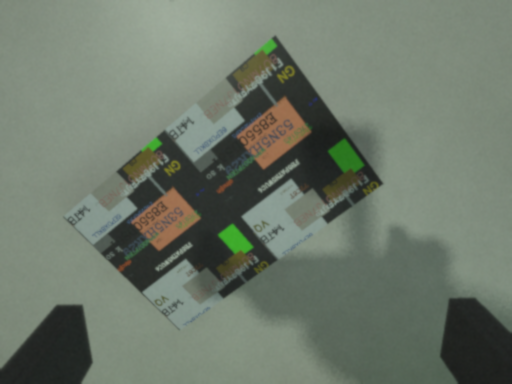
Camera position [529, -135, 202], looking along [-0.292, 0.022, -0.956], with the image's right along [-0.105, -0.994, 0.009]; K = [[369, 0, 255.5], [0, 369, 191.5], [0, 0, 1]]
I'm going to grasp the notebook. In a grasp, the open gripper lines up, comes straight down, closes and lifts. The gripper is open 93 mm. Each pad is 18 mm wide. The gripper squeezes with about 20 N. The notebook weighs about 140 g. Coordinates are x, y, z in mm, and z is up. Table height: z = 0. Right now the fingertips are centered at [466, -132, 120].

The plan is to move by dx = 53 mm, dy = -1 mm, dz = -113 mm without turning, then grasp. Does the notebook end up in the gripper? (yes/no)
no
